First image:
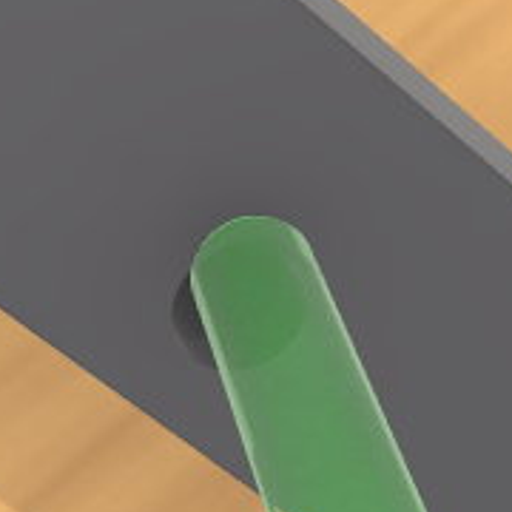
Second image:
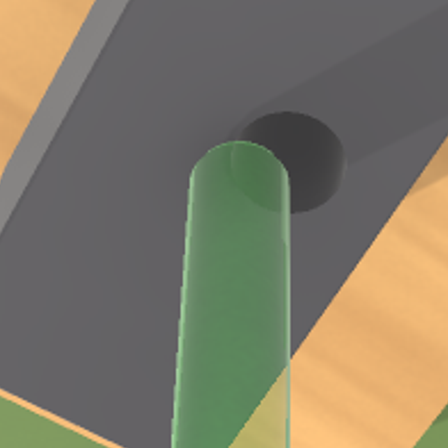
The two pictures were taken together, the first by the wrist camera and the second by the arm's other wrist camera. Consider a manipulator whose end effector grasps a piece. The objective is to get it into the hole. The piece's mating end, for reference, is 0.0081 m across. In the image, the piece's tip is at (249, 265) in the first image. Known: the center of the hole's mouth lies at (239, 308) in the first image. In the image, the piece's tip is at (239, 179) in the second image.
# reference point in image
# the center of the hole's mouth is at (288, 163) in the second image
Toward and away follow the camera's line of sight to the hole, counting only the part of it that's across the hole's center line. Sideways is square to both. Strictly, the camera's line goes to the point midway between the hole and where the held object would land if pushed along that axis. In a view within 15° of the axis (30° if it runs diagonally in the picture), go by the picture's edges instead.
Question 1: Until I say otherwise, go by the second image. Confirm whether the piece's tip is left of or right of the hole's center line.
Left

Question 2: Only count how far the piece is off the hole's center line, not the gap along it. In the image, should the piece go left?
No

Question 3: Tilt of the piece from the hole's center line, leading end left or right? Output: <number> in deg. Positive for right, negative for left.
-5

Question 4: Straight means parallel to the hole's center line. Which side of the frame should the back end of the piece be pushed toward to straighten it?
Left

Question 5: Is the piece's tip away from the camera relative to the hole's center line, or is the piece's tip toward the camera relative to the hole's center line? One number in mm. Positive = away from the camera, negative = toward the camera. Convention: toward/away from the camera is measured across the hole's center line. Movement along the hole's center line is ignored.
1.4

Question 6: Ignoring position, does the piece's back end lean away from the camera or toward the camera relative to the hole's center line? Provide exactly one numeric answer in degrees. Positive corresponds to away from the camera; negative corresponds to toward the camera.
3

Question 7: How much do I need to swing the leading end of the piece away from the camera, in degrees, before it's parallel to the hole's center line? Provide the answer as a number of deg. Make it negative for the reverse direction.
3
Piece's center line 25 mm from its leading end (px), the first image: (331, 477)
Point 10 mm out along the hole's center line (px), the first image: (280, 378)
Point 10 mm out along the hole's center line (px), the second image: (279, 226)
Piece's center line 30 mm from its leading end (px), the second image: (231, 414)
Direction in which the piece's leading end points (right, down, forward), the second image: [0.04, -0.65, 0.76]
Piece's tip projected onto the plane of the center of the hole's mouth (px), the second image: (241, 170)
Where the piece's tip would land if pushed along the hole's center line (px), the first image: (243, 255)
